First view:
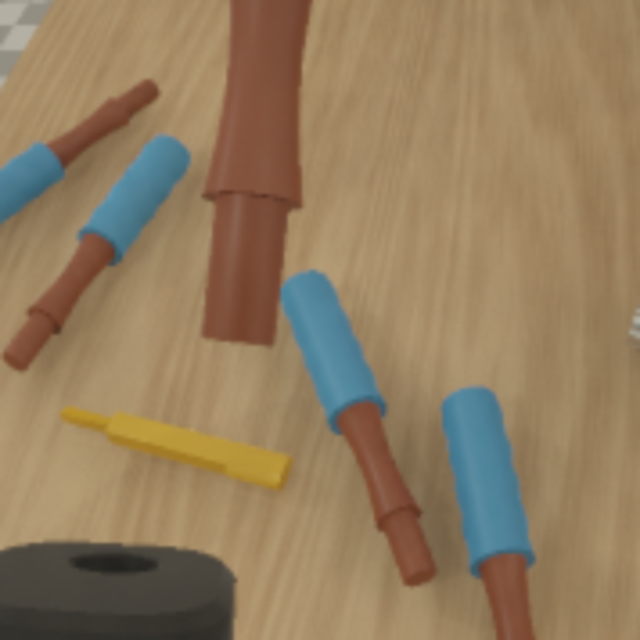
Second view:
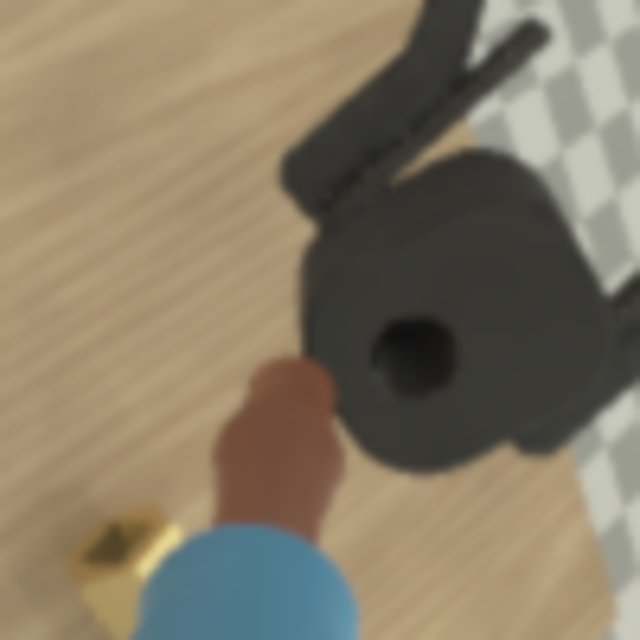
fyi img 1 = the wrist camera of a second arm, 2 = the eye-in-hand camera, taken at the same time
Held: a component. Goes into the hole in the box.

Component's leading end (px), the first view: (237, 342)
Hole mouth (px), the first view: (115, 562)
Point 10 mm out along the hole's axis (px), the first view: (117, 456)
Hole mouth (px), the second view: (415, 357)
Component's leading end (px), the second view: (290, 396)
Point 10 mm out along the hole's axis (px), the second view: (424, 399)
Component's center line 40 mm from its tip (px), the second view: (249, 617)
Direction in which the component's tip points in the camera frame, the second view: [0.12, -0.29, 0.95]
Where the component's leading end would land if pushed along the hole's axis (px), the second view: (287, 309)
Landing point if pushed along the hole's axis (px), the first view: (230, 550)
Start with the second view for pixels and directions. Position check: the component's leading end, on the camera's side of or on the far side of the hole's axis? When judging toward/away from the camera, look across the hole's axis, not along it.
Camera's side
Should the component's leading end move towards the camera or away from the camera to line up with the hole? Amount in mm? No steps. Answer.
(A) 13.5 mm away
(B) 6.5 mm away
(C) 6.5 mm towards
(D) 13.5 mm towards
B
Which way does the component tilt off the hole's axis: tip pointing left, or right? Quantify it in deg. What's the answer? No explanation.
Right, 4°
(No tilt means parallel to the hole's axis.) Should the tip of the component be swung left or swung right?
It should be swung left.
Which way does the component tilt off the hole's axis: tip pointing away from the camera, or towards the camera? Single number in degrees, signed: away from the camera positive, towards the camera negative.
3
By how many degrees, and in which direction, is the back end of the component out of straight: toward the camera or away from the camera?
3°, toward the camera
